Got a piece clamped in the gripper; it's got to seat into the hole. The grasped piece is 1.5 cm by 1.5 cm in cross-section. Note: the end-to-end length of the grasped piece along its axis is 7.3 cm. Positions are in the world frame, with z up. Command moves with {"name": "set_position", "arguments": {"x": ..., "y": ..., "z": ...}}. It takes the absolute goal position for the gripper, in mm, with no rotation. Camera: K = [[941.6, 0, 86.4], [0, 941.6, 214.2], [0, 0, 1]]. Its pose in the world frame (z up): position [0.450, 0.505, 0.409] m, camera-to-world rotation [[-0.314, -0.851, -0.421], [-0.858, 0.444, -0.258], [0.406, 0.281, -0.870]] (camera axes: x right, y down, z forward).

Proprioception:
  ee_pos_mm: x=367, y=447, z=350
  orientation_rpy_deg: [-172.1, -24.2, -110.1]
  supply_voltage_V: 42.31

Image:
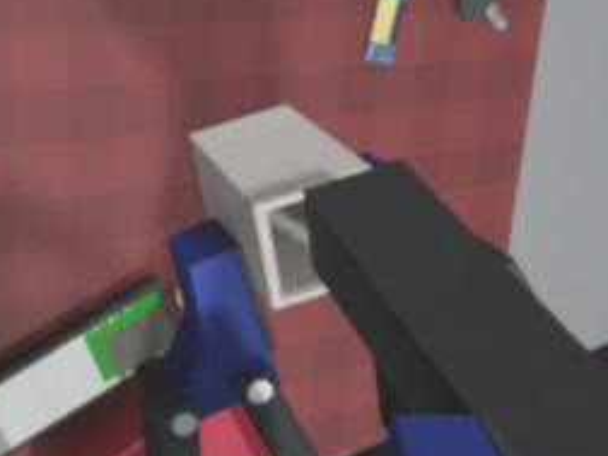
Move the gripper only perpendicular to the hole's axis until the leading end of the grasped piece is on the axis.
{"name": "set_position", "arguments": {"x": 356, "y": 448, "z": 350}}
